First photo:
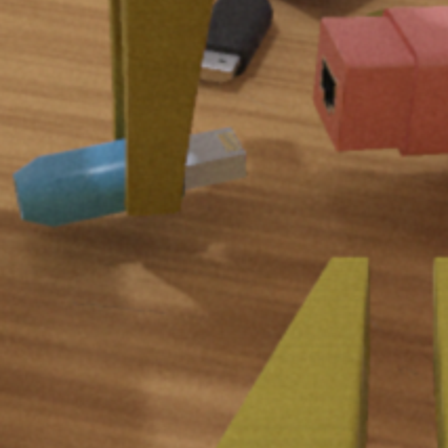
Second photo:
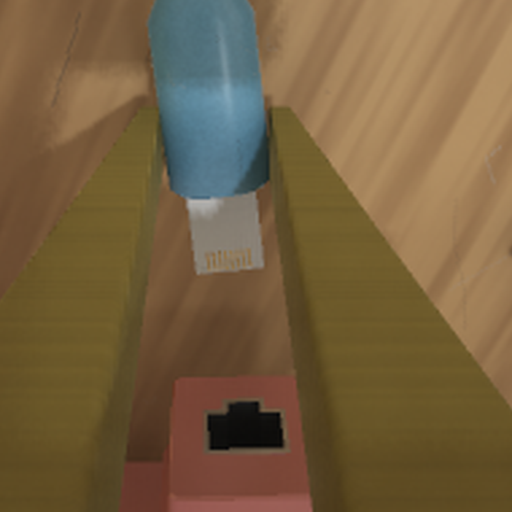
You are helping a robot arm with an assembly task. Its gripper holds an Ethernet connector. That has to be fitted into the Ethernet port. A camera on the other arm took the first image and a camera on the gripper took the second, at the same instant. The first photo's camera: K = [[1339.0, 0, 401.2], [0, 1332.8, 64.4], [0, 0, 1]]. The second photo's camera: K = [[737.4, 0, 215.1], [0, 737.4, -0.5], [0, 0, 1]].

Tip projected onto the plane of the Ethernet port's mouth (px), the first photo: [324, 146]
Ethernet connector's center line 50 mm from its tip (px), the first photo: [18, 197]
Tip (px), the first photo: [239, 151]
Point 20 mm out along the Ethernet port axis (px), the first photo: [243, 87]
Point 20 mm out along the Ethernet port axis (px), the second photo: [246, 326]
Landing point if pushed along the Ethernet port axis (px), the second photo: [229, 357]
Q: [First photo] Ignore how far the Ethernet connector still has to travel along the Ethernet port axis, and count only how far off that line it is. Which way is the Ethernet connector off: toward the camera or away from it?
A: Away from the camera, 6.7 mm.
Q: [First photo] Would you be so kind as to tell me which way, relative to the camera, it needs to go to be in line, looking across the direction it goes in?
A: Toward the camera
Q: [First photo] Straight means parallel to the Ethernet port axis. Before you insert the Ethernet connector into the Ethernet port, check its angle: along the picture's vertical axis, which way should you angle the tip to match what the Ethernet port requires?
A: Down
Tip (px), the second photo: [230, 261]
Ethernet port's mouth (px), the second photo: [245, 430]
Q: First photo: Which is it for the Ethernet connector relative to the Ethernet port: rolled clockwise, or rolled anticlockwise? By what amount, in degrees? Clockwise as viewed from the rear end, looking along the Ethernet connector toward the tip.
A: Clockwise, 1.1 deg
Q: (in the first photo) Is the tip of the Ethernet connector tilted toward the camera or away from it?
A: away
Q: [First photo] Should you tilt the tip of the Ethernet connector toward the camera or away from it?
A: toward
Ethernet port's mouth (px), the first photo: [328, 84]
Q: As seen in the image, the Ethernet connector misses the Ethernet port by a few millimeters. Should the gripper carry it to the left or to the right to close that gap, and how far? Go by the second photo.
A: To the right, 2.8 mm
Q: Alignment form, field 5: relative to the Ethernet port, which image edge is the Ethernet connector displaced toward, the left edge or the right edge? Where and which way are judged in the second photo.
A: Left edge
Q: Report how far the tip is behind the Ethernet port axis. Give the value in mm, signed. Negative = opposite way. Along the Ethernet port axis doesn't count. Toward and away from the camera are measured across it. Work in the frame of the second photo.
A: 15.8
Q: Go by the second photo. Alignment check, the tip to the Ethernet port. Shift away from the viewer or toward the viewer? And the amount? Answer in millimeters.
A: Toward, 15.8 mm
